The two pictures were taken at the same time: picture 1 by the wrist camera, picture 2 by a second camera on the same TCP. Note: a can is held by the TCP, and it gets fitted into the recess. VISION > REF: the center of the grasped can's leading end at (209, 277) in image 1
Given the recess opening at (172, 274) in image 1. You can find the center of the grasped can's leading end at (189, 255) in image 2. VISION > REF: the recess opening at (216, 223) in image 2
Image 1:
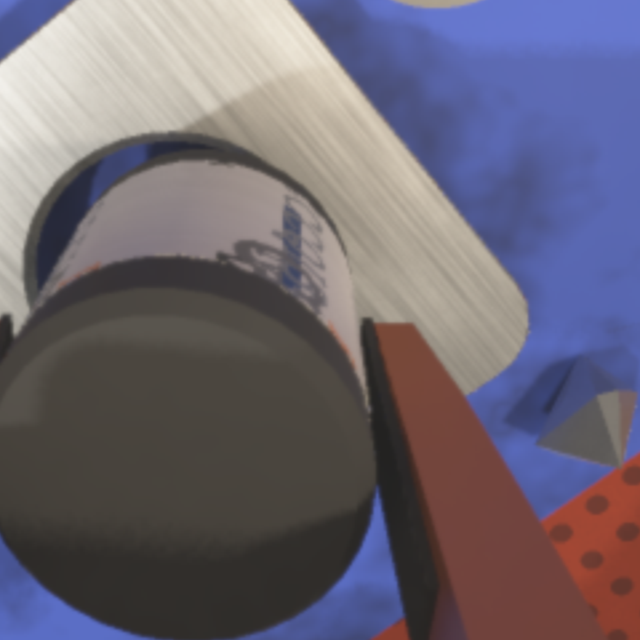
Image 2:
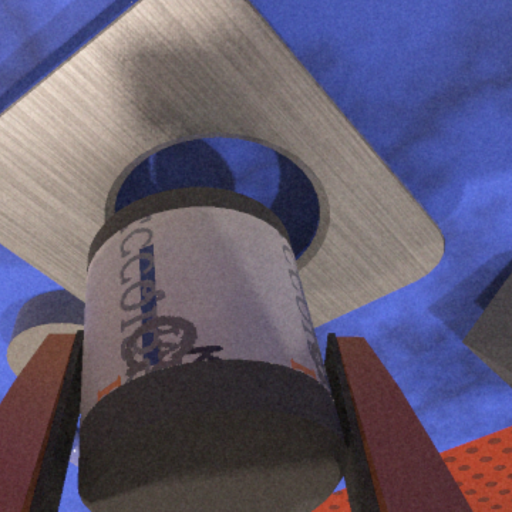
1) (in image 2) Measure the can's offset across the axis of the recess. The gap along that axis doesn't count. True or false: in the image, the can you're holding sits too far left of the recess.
True
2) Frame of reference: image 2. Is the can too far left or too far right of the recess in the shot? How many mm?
Left, 5.9 mm
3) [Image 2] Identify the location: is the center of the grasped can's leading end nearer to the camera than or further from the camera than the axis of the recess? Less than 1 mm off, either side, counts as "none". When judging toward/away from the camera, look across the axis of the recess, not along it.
Further
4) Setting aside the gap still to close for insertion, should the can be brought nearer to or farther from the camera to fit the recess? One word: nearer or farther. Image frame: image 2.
nearer
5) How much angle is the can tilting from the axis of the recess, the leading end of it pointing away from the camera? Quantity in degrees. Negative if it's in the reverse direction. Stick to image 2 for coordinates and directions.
-2
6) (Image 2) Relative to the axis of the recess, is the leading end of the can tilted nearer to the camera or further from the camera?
Nearer
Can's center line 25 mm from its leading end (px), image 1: (192, 361)
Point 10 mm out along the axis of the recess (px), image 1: (171, 304)
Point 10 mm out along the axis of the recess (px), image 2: (217, 257)
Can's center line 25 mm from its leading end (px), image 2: (200, 355)
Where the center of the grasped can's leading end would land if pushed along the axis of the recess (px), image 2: (190, 233)
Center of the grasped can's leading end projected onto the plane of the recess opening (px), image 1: (208, 257)
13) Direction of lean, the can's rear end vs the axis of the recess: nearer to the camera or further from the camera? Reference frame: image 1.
Nearer
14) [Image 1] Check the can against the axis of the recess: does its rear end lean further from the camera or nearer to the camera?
Nearer
